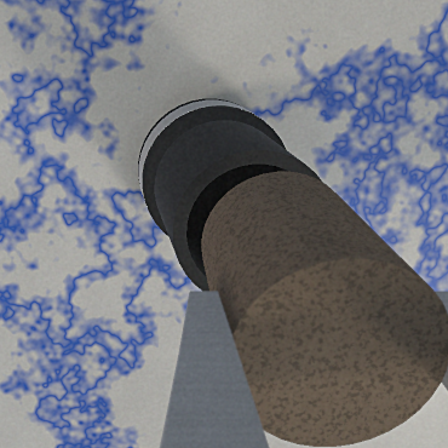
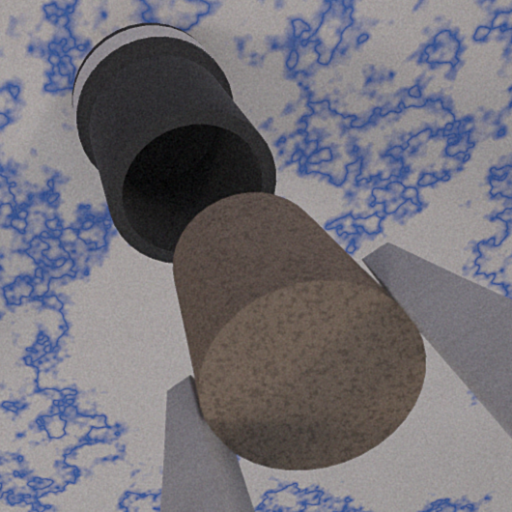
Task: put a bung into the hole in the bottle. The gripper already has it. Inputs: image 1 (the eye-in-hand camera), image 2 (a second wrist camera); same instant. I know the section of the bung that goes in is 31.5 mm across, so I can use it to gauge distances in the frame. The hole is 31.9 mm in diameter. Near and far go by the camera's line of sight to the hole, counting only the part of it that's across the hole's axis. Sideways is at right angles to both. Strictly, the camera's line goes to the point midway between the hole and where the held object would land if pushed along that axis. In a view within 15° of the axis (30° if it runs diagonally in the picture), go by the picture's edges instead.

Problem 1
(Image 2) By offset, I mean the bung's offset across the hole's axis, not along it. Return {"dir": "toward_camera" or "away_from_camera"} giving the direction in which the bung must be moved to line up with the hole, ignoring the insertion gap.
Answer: {"dir": "toward_camera"}
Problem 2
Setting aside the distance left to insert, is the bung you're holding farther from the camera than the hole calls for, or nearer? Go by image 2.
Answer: Farther
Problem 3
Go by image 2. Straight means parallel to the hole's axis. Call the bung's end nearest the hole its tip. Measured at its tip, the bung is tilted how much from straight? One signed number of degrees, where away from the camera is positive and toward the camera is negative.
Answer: +7°
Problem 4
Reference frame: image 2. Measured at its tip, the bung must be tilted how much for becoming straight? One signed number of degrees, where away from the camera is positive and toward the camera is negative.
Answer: -7°
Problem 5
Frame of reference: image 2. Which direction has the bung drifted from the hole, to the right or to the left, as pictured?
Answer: It has drifted to the right.
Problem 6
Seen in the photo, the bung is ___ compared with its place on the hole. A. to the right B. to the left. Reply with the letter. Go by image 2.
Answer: A
